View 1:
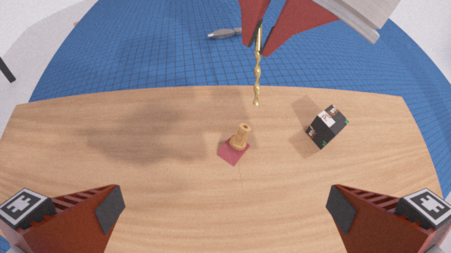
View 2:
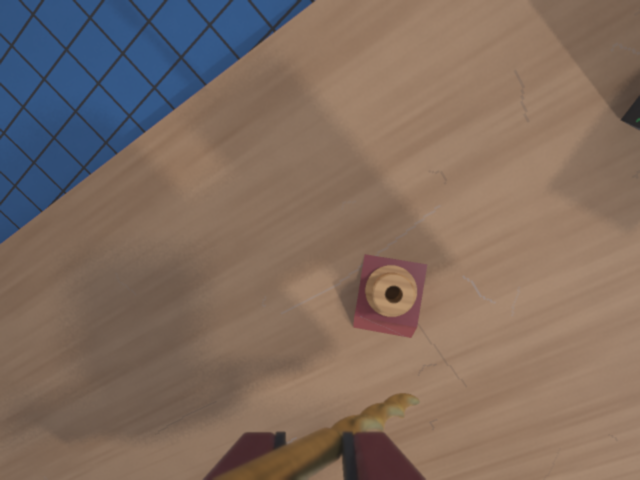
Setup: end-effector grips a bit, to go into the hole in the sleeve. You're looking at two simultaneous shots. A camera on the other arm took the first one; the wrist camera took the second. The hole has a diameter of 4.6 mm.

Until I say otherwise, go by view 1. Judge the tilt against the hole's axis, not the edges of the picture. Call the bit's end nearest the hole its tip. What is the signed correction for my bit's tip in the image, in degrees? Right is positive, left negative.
-20°
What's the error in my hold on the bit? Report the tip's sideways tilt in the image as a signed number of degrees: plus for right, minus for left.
20°
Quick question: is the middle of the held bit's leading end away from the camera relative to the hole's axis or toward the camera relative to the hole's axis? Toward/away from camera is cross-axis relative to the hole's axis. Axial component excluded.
toward
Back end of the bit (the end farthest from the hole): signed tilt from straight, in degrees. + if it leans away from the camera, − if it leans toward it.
7°
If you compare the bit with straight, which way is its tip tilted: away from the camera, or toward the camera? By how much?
Toward the camera, 7 degrees
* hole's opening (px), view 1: (245, 126)
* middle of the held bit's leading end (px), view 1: (255, 104)
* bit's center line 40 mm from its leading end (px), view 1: (258, 43)
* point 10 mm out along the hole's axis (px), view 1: (250, 117)
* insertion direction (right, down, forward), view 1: [-0.30, 0.77, 0.56]
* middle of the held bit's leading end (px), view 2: (408, 400)
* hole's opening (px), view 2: (393, 294)
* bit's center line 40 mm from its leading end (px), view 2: (312, 453)
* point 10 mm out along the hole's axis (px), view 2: (395, 297)
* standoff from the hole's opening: 30.5 mm
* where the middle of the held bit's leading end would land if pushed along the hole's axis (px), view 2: (399, 367)
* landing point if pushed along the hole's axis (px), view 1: (240, 138)
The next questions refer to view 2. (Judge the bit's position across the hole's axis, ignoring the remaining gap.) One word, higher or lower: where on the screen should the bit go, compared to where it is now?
higher
